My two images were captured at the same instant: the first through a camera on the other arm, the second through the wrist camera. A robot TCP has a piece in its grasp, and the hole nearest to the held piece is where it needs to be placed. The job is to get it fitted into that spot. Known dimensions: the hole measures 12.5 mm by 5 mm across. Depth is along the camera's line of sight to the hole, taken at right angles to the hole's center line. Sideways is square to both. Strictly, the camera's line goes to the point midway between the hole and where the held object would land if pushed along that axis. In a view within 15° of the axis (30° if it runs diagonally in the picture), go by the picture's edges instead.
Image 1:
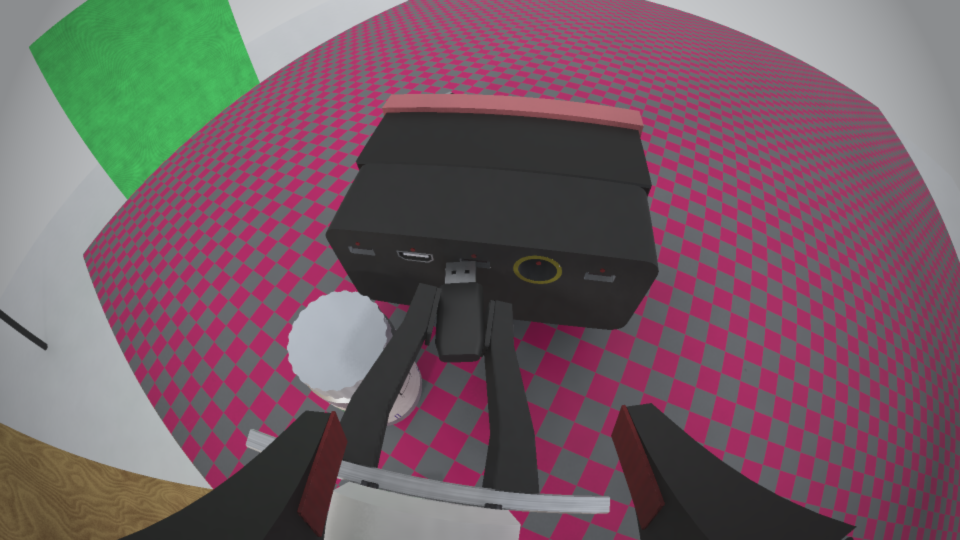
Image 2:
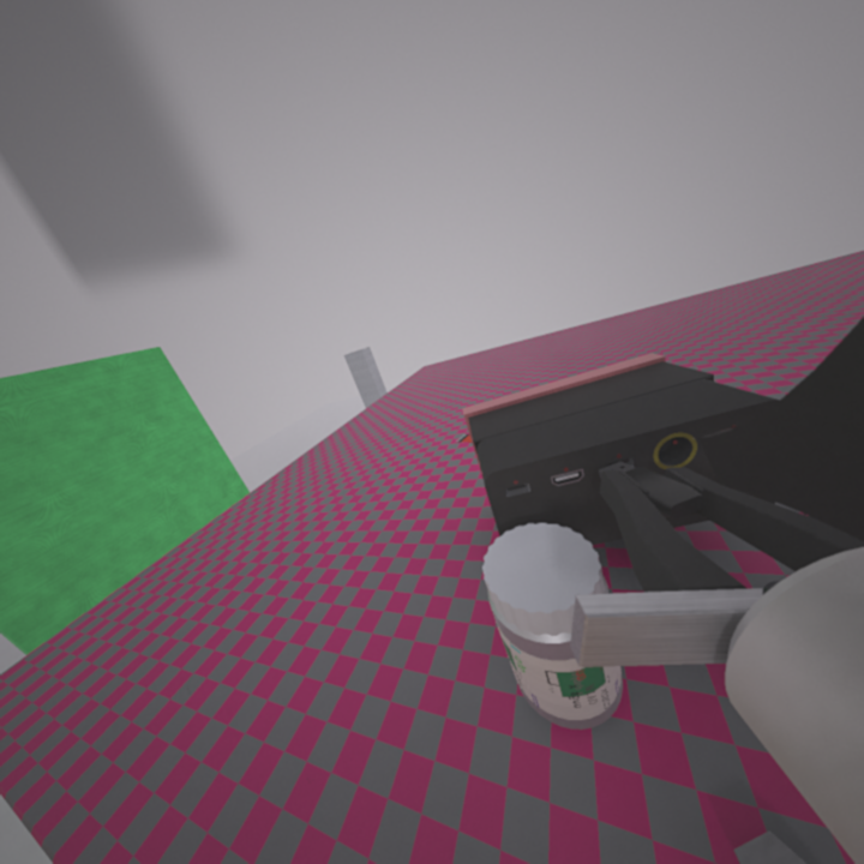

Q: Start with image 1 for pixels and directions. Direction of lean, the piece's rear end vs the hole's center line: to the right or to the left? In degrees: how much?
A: 9° right
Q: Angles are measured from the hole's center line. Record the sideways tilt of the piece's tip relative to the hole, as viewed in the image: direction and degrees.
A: Left, 9°
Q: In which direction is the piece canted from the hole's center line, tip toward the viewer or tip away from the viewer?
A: Away
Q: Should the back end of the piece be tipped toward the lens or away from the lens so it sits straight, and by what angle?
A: Away from the lens, 9°
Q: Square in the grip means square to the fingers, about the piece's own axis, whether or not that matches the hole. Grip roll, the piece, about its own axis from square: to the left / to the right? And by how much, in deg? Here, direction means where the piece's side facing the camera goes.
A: 17° left
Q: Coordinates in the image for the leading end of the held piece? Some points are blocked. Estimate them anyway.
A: [461, 265]
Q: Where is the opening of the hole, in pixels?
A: [474, 263]
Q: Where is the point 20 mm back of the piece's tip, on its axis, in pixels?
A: [460, 305]
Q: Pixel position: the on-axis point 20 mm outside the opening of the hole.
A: [465, 306]
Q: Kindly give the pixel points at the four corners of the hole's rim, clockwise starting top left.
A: [459, 258], [489, 261], [490, 268], [460, 265]
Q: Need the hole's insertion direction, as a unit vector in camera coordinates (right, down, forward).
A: [0.17, -0.82, 0.55]
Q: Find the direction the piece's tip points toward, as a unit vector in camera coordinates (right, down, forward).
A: [-0.01, -0.75, 0.67]
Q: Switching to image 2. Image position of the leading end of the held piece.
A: [610, 469]
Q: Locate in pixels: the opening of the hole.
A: [620, 465]
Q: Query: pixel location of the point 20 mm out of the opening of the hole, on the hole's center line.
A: [644, 486]
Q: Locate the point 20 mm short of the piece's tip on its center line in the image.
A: [641, 484]
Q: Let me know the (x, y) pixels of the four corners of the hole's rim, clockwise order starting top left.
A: [606, 464], [632, 457], [633, 466], [607, 472]
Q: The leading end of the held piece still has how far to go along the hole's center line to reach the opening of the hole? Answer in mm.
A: 1 mm
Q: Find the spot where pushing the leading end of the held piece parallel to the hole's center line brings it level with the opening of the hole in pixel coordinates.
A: [608, 468]
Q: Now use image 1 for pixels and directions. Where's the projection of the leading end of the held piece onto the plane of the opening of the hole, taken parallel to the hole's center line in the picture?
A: [462, 262]
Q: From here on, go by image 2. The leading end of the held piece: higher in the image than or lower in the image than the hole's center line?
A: Lower
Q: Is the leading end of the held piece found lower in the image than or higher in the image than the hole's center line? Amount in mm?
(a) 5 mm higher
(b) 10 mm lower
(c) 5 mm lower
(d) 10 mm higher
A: c
